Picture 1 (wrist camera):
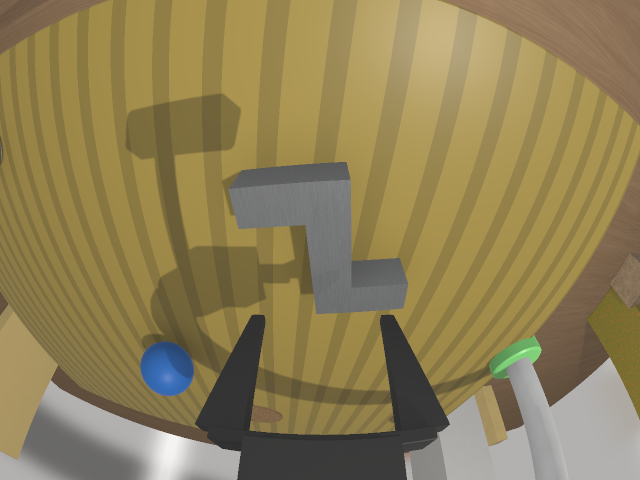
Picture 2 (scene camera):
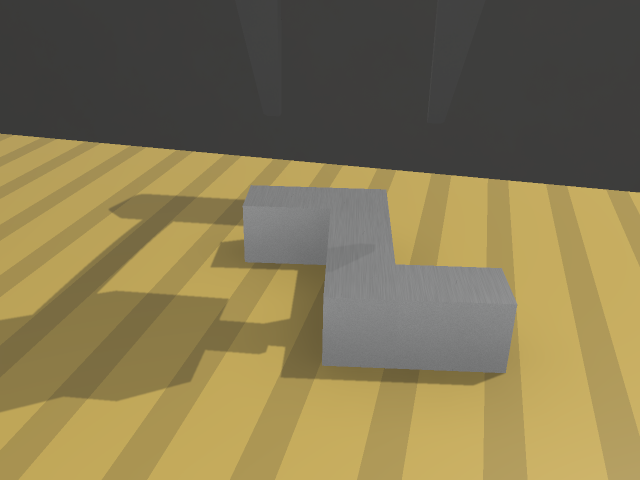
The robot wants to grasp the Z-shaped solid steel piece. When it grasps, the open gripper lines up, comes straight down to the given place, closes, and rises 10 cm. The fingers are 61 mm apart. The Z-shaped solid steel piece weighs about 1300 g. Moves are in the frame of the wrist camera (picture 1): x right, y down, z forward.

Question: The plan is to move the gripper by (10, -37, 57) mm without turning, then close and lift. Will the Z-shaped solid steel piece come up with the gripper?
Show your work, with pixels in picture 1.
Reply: Open fingertips: (293, 245) and (378, 245)
Their height above the table: 15 mm
Way in: clear.
The fingers overlap it by 16 mm from their tips.
Width at the pads: 28 mm
Once gripped, the pads press on it head-on.
Weight: about 1300 g
Center of mass: (330, 245), 1 mm horizontally from the middle of where it's gripped
The pads can hold that.
Answer: Yes.
